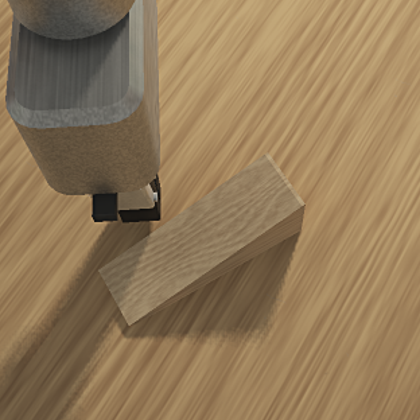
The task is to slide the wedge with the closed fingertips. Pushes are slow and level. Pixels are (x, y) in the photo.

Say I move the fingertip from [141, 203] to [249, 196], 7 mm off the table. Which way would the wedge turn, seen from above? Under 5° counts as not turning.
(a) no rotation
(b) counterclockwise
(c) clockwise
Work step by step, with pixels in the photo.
In the photo, it goes mostly right.
The center of mass is at [224, 229].
The push's line passes above the center of mass.
Pushing right, above the center of mass, turns it clockwise.
Answer: c
